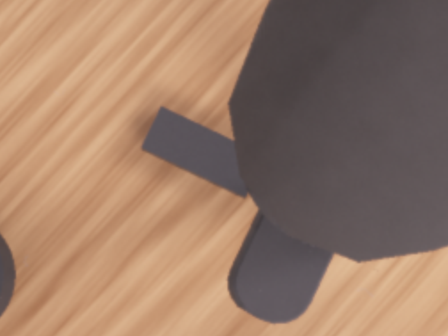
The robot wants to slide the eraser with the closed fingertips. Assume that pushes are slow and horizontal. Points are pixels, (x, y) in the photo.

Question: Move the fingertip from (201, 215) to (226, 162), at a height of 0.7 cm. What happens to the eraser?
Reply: It slides, and turns counterclockwise by about 25° (seen from above).
